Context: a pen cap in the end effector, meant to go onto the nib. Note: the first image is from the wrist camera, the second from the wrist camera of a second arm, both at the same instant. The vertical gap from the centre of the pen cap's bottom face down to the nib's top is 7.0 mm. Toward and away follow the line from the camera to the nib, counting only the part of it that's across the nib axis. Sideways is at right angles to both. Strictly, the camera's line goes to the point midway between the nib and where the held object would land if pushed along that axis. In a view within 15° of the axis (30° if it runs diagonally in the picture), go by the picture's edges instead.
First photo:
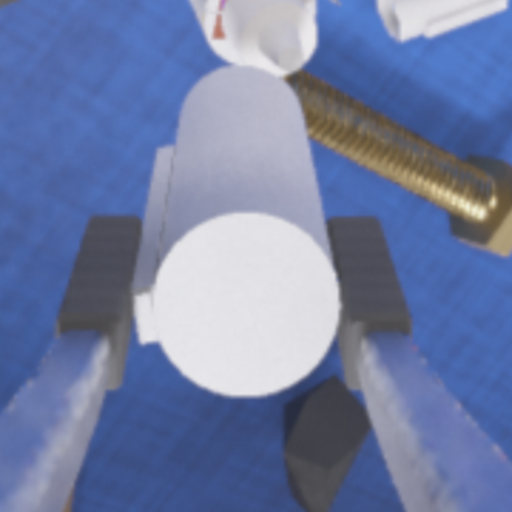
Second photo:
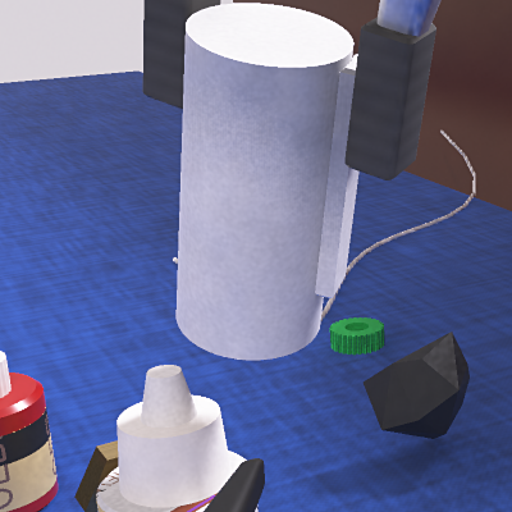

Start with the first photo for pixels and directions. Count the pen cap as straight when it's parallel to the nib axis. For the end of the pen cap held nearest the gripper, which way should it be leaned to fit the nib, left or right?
right
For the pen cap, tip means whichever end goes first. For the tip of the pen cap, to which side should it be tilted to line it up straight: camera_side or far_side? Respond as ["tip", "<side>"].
["tip", "camera_side"]
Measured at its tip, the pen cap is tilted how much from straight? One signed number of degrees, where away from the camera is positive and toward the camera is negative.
+15°
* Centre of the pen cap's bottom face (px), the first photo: x=241, y=125
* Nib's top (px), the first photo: x=291, y=59
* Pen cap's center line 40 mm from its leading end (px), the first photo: x=245, y=289
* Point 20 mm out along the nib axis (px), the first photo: x=335, y=128
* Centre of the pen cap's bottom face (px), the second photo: x=249, y=318
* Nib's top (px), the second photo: x=163, y=371
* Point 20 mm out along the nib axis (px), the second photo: x=148, y=235
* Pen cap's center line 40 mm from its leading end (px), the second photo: x=269, y=52
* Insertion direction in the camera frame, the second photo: [0.02, 0.95, 0.32]
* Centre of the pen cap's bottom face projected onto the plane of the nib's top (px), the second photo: x=253, y=364
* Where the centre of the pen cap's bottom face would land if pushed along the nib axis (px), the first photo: x=230, y=101
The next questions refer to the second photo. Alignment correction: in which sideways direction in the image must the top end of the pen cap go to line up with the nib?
Left
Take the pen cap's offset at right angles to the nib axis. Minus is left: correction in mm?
-12 mm
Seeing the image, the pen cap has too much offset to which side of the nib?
The right
